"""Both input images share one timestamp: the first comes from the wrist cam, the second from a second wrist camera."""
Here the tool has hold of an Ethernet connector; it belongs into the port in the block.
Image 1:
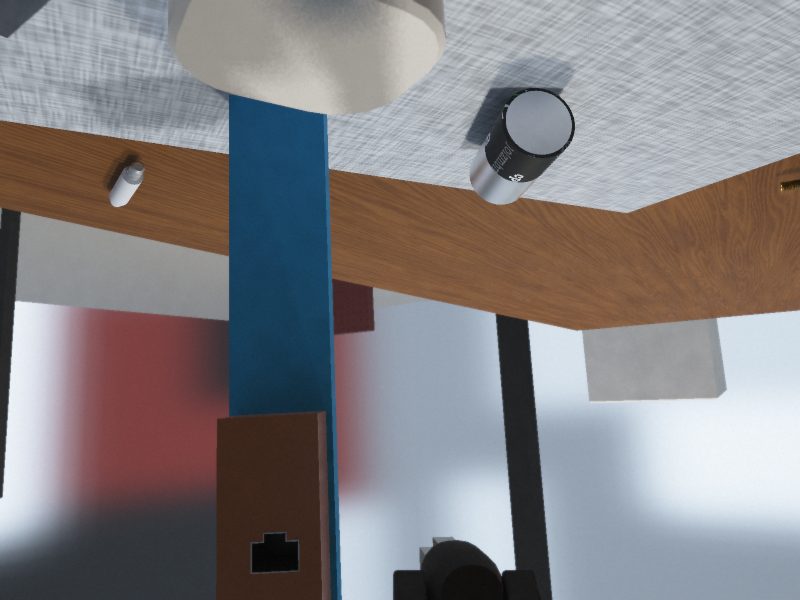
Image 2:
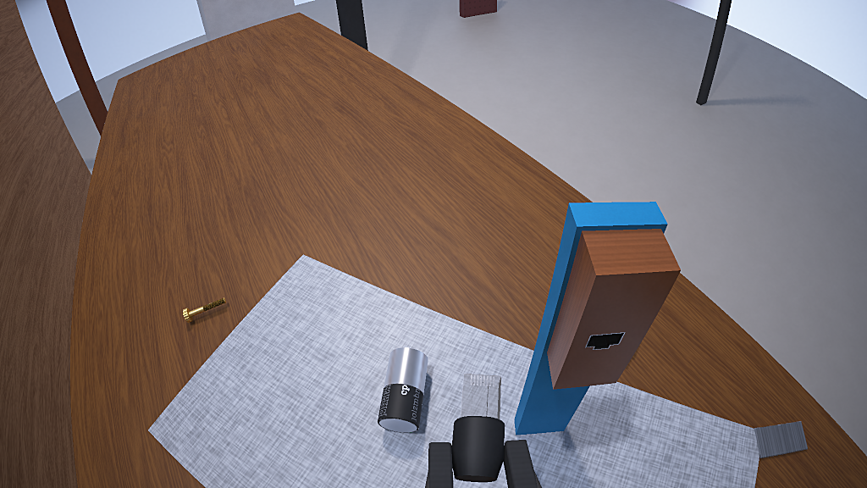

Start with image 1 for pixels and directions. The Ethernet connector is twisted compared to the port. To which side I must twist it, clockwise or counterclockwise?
Counterclockwise
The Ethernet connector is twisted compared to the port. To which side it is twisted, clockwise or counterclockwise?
Clockwise
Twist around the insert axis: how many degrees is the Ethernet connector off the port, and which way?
3°, clockwise
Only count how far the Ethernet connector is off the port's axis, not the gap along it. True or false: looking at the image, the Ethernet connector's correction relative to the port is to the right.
False
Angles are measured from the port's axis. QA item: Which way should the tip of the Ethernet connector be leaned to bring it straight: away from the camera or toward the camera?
The tip should be leaned 6° toward the camera.
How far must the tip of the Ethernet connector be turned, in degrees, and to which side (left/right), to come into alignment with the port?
4 degrees, right
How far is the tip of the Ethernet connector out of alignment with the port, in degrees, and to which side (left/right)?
4 degrees, left
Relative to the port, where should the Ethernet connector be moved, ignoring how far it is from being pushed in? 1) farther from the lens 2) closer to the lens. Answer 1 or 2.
1
